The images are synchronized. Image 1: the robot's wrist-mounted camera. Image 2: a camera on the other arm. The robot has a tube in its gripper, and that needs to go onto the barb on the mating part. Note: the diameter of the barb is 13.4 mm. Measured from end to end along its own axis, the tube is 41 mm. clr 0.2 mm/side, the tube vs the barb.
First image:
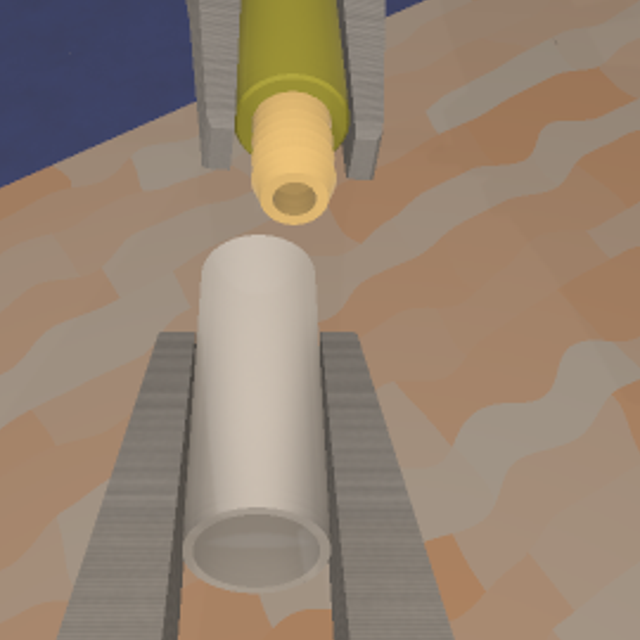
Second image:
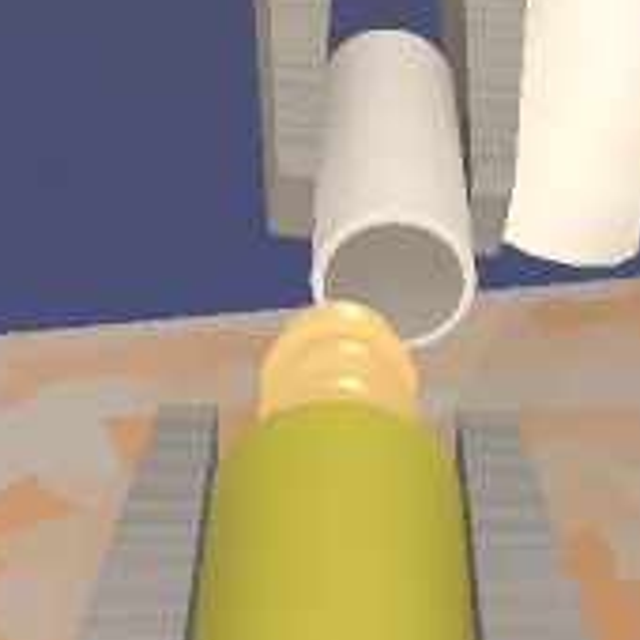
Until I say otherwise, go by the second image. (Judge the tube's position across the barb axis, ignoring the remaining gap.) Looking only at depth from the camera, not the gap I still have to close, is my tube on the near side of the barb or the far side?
It's on the far side.
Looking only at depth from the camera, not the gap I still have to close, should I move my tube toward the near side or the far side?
Toward the near side.
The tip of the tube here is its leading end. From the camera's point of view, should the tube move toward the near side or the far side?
Toward the near side.
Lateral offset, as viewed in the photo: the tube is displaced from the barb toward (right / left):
Right
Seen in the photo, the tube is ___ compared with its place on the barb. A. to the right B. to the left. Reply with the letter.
A
